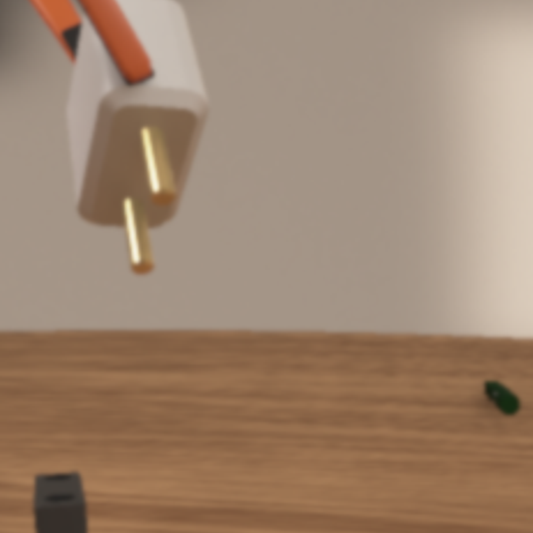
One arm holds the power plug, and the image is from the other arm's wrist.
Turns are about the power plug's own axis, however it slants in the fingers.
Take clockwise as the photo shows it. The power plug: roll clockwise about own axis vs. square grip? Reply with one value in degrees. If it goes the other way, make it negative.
14
